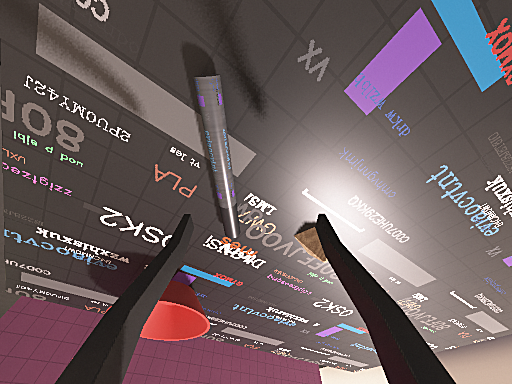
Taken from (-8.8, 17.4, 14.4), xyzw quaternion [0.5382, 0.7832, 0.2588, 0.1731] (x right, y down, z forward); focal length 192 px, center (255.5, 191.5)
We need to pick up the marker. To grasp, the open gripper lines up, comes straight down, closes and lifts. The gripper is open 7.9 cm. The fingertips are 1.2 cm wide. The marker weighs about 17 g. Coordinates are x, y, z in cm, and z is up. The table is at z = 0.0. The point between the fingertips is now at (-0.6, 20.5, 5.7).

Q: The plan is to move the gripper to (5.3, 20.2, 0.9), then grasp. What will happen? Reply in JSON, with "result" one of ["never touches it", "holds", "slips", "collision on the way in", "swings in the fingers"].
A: {"result": "holds"}

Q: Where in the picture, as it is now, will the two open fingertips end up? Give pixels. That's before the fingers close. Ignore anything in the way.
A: (191, 225) and (270, 225)

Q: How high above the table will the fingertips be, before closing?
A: 0.9 cm

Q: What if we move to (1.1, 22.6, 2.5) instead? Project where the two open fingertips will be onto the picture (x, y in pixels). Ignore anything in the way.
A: (223, 213) and (317, 213)

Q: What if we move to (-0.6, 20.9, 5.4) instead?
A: (199, 219) and (320, 219)

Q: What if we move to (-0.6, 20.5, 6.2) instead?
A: (190, 227) and (318, 226)
